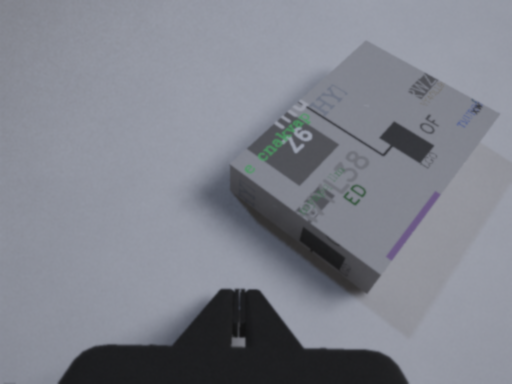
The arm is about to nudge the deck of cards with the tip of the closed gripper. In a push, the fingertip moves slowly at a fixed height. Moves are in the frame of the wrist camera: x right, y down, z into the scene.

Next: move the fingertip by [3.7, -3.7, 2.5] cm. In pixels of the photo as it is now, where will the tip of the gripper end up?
[332, 192]

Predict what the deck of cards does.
It slides along with almost no turn.

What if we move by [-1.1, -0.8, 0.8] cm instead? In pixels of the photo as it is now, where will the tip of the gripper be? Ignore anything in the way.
[212, 270]
